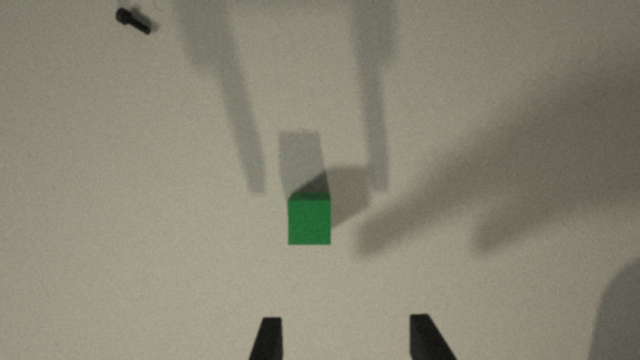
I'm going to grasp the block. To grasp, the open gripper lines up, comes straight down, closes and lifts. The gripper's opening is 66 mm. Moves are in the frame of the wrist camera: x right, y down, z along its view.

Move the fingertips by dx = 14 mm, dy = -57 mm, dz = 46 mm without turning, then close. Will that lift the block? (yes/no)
no

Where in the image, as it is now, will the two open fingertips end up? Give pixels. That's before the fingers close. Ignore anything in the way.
(311, 216) and (409, 214)

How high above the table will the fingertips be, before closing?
9 mm

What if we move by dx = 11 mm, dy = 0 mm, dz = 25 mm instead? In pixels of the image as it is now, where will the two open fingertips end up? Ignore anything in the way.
(306, 315) and (415, 312)
